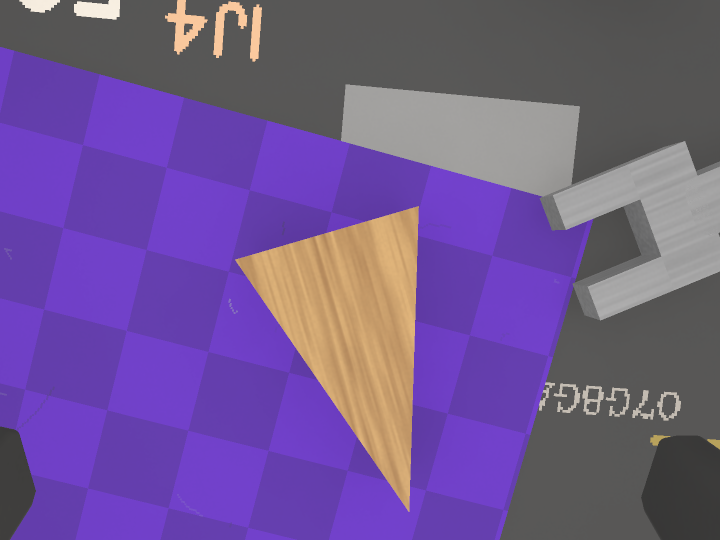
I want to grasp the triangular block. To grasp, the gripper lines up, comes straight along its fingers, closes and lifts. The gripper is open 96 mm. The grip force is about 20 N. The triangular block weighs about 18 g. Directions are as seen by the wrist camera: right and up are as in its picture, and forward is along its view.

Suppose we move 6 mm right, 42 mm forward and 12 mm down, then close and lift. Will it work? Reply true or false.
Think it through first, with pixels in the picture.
Open fingertips: [168, 446] and [579, 452]
Their height above the table: 15 mm
Way in: clear.
The fingers overlap it by 11 mm from their tips.
Width at the pads: 11 mm
Once gripped, the pads press on it about 20° from head-on.
Weight: about 18 g
Center of mass: [354, 320]
The pads can hold that.
Answer: true
